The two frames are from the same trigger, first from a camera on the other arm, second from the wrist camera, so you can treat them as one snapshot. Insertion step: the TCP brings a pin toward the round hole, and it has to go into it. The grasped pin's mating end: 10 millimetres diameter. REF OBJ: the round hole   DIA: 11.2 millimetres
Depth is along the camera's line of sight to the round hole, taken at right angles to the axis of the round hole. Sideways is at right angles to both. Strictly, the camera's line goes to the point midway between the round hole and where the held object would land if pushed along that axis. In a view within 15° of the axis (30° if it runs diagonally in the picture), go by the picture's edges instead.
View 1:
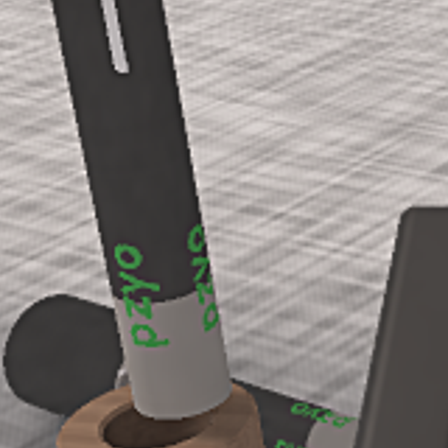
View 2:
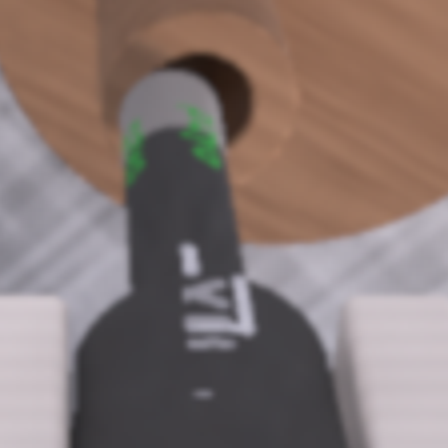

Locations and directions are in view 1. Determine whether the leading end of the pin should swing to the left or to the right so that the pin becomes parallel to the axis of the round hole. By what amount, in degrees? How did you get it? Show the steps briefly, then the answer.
Leading end at (183, 394)
30 mm back along its center line: (132, 127)
If it were straight, that would be at (131, 126)
The difference has a component of 0.1 px to the left
At about 10.69 px/mm, that's 0.1 / 10.69 = 0.0 mm
Its rear end leans asin(0.0 / 30) = 0° that way
=> 0°
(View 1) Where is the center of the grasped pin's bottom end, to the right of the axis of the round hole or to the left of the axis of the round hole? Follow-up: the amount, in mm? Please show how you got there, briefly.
Leading end at (183, 394), round hole at (157, 420)
Gap along the axis ≈ 2.4 mm
Pushed straight in, it lands at (187, 414)
Its miss has a component of 30.5 px to the right
Scale that way ≈ 9.96 px/mm
Offset = 30.5 / 9.96 = 3.1 mm
=> 3.1 mm right
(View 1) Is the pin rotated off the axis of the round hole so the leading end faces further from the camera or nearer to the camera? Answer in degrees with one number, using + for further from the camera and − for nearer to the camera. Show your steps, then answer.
Leading end at (183, 394)
30 mm back along its center line: (132, 127)
If it were straight, that would be at (131, 126)
The difference has a component of 1.0 px nearer to the camera
At about 3.35 px/mm, that's 1.0 / 3.35 = 0.3 mm
Its rear end leans asin(0.3 / 30) = 1° that way, so its leading end points further from the camera
=> 1
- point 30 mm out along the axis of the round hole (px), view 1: (104, 154)
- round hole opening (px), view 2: (198, 105)
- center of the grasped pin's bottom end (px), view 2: (169, 117)
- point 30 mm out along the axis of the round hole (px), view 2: (218, 244)
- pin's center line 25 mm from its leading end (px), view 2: (181, 230)
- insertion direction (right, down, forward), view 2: [0.00, -0.53, 0.85]
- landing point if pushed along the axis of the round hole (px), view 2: (168, 107)
